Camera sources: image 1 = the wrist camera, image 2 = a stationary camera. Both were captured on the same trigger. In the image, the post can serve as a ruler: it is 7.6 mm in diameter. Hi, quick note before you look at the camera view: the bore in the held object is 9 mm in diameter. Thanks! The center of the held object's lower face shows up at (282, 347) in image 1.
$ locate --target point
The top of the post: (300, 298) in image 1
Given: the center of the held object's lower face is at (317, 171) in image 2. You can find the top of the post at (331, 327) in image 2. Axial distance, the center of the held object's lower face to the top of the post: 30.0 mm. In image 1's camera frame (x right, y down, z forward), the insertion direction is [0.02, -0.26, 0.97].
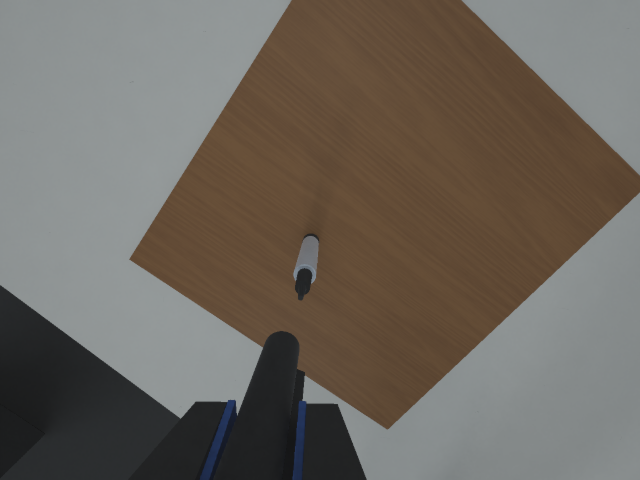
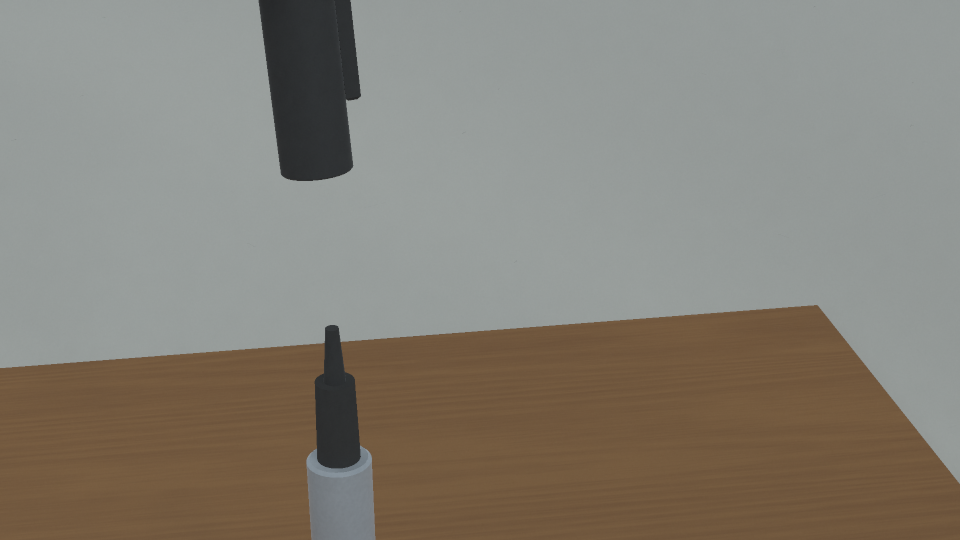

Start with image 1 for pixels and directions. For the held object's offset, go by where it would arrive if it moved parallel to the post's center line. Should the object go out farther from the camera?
No

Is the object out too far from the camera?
Yes

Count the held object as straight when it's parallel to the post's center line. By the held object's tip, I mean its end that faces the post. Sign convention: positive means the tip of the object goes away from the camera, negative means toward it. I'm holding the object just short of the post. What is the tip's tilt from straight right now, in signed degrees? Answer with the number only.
7

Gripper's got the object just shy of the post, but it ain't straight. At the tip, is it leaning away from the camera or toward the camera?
Away
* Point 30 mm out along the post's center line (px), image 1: (292, 340)
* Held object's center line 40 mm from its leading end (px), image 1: (255, 453)
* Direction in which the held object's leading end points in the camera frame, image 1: [0.00, -0.14, 0.99]
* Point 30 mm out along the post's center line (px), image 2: (322, 161)
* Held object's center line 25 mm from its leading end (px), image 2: (298, 13)
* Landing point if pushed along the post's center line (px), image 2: (326, 340)
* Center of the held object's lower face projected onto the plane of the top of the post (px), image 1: (292, 303)
